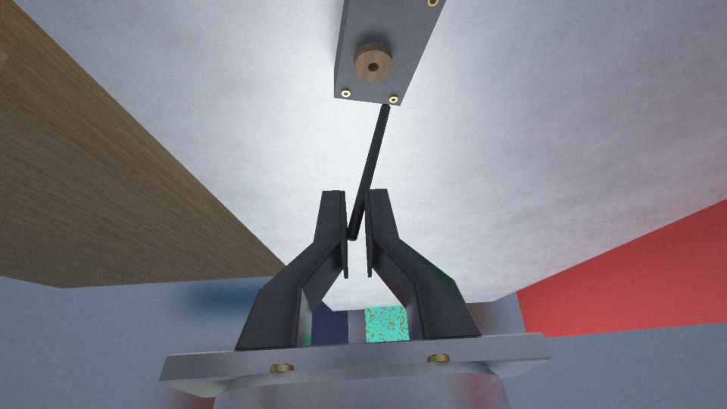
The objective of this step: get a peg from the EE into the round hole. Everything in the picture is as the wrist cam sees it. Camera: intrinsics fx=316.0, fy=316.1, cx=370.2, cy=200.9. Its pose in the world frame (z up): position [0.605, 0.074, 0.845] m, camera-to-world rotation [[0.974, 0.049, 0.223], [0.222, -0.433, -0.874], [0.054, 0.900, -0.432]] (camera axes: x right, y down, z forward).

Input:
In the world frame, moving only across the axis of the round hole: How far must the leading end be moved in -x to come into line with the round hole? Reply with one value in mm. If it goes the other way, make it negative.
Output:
4.4
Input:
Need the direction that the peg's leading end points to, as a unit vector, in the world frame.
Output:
[0.27, 0.04, -0.96]
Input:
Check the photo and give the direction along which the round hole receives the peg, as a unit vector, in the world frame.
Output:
[0.00, 0.00, -1.00]
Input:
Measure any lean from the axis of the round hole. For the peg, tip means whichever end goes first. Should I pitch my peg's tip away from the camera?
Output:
No.
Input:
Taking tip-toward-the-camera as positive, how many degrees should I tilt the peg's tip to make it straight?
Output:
3 degrees
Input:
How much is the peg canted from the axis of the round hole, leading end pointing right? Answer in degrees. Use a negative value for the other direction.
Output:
15
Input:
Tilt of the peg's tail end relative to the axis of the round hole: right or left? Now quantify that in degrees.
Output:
15 degrees left
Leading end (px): (386, 106)
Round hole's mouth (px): (373, 67)
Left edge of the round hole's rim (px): (368, 67)
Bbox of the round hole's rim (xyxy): [368, 62, 378, 71]
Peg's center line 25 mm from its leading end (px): (373, 153)
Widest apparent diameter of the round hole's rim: 11 px
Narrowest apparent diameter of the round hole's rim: 9 px
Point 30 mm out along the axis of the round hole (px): (377, 120)
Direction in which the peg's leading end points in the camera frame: [0.22, -0.87, 0.44]
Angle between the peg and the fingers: 20 degrees
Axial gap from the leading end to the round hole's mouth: 21.5 mm
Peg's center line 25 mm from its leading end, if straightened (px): (391, 155)
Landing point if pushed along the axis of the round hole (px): (382, 69)
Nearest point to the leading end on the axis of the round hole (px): (376, 104)
